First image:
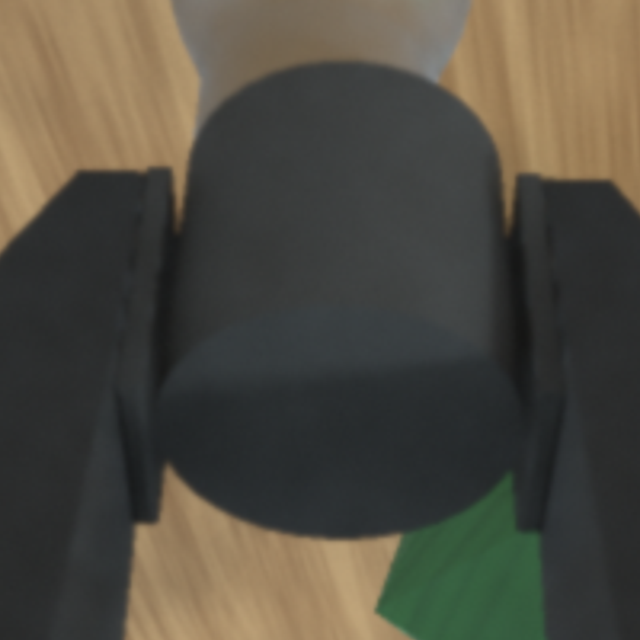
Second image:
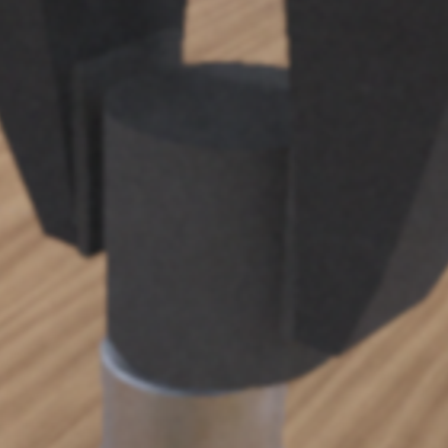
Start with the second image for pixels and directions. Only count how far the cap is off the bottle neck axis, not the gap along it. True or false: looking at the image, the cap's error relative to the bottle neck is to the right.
True
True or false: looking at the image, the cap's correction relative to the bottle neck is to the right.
False
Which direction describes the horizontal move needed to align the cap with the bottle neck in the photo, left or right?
Left
